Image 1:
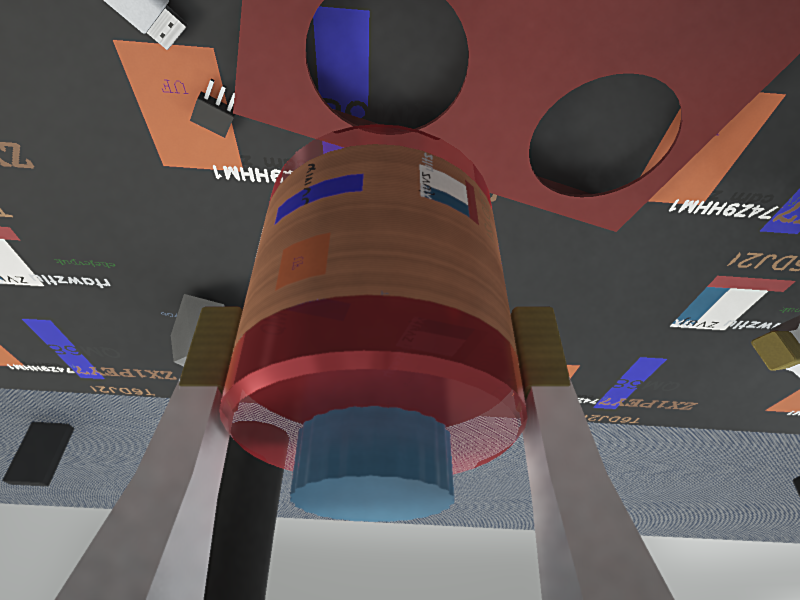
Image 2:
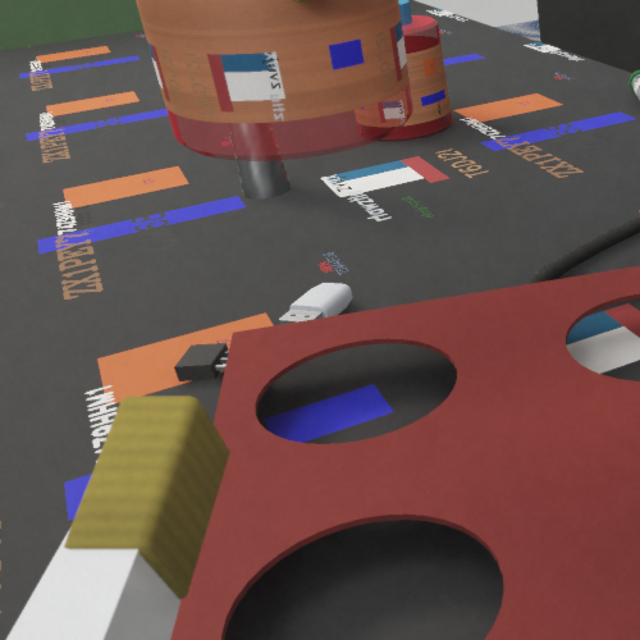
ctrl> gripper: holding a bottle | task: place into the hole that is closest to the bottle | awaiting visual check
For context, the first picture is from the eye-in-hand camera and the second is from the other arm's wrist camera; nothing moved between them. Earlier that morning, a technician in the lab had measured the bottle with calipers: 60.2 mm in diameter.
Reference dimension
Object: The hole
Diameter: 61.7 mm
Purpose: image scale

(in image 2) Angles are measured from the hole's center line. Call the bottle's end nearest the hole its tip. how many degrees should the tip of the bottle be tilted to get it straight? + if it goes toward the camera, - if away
+2°

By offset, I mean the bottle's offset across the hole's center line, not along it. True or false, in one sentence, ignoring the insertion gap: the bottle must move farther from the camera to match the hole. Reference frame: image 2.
True, it must move farther from the camera.

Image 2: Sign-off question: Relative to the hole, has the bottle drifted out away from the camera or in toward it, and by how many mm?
In toward the camera, 2.5 mm

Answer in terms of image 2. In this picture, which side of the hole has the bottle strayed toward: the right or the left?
It has strayed toward the right.

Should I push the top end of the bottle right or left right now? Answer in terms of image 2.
Left
